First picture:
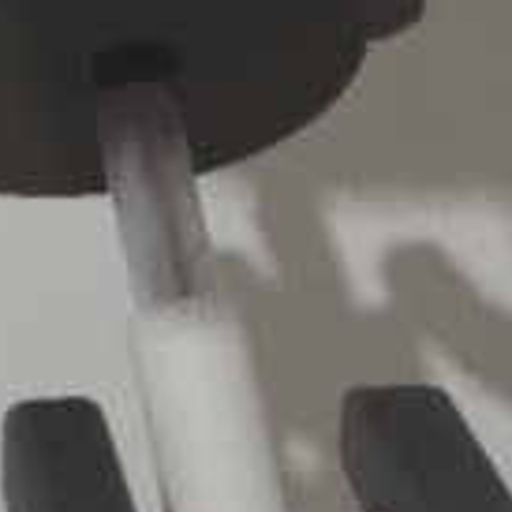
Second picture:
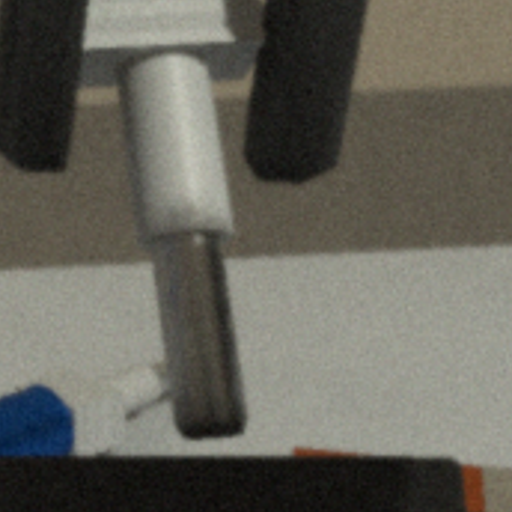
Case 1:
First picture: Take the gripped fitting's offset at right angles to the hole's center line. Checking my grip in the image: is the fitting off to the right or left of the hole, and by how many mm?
Left, 0.7 mm

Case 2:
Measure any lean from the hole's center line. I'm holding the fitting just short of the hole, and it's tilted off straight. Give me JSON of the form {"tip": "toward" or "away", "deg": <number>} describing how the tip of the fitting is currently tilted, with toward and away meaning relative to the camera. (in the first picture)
{"tip": "toward", "deg": 7}

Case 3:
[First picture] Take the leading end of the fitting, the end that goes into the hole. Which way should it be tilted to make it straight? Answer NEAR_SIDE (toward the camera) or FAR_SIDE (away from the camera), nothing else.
FAR_SIDE

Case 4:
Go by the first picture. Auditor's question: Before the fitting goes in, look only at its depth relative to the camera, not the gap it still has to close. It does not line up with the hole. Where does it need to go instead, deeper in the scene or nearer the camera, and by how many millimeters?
Nearer the camera, 1.4 mm

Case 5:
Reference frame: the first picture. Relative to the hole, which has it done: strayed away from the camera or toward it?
away
